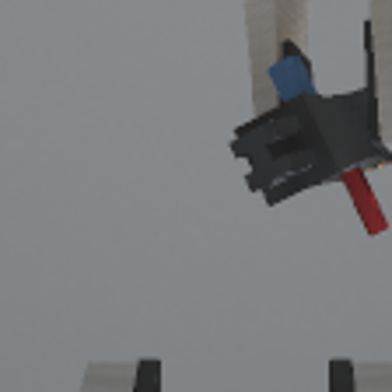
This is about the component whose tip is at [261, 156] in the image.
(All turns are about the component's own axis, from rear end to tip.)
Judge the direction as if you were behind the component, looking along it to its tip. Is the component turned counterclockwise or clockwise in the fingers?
clockwise
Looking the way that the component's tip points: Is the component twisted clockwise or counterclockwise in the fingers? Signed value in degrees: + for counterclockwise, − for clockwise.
-14
